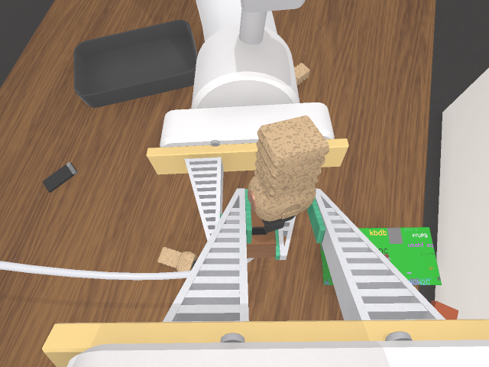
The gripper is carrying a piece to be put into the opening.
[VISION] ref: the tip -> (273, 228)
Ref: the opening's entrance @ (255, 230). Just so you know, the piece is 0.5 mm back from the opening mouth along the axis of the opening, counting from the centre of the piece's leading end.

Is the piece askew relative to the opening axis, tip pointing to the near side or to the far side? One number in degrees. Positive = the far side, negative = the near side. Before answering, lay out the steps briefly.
Tip at (273, 228)
50 mm back along its center line: (289, 152)
If it were straight, that would be at (277, 153)
The difference has a component of 0.7 px to the far side
At about 2.41 px/mm, that's 0.7 / 2.41 = 0.3 mm
Its back end leans asin(0.3 / 50) = 0° that way
So: 0

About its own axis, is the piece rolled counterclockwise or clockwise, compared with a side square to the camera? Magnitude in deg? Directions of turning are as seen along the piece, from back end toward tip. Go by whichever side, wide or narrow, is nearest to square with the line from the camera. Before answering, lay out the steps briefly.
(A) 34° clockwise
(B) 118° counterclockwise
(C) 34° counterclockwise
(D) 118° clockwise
Across its tip, its midline runs from (265, 231) to (281, 225)
Square to the camera, that would run from (264, 226) to (282, 230)
So it's rolled about 34° counterclockwise
So: C

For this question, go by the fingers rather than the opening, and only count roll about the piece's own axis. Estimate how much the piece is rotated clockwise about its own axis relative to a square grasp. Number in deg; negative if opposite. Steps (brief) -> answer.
Across its tip, its midline runs from (265, 231) to (281, 225)
Square in the fingers, that would run from (264, 228) to (282, 228)
So it's rolled about 19° counterclockwise
So: -19

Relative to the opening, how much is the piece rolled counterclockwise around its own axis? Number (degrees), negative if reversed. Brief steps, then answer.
Across its tip, its midline runs from (265, 231) to (281, 225)
Matched to the opening, that would run from (264, 228) to (282, 228)
So it's rolled about 19° counterclockwise
So: 19

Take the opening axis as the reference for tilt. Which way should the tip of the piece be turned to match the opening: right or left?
Right

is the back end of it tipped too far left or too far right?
right
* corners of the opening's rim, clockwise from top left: (245, 228), (265, 227), (265, 233), (245, 234)
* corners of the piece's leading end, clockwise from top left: (264, 228), (280, 223), (282, 227), (266, 233)
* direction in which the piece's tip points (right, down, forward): [-0.02, 0.59, 0.80]
